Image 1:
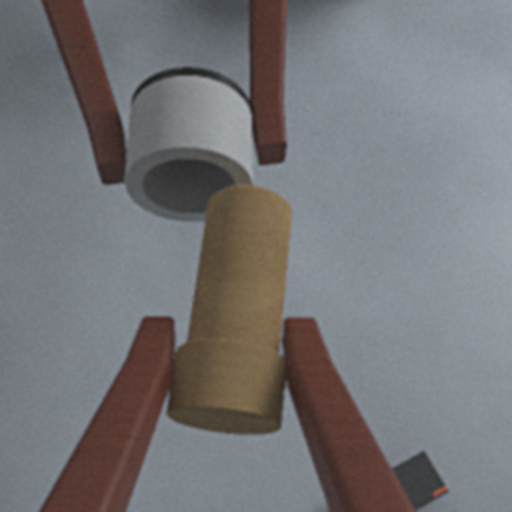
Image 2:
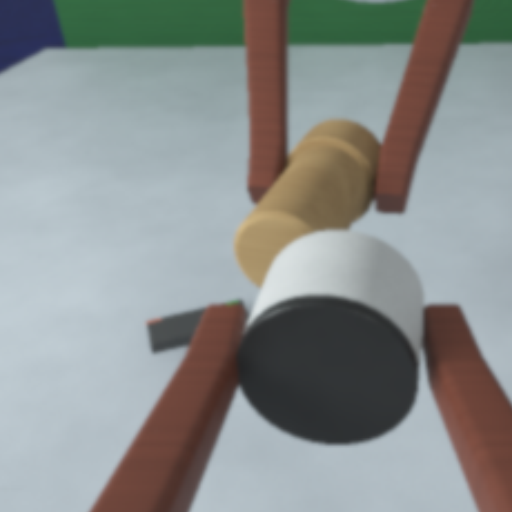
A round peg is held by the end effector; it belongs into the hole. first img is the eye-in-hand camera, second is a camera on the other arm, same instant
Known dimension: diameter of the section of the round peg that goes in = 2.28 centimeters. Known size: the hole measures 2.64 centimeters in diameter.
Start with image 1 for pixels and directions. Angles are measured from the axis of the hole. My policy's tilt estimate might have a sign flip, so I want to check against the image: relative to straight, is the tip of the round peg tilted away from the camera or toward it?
The tip is tilted toward the camera.
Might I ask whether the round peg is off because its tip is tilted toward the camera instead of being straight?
Yes
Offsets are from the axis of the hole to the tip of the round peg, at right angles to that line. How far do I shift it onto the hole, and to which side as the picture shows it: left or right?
16.7 mm to the left
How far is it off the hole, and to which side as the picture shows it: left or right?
16.7 mm to the right
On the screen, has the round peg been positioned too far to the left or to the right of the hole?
It has been positioned too far to the right.
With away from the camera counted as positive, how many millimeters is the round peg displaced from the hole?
-4.4 mm
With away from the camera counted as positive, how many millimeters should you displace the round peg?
4.4 mm
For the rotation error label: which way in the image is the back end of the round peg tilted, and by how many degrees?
Left, 7°
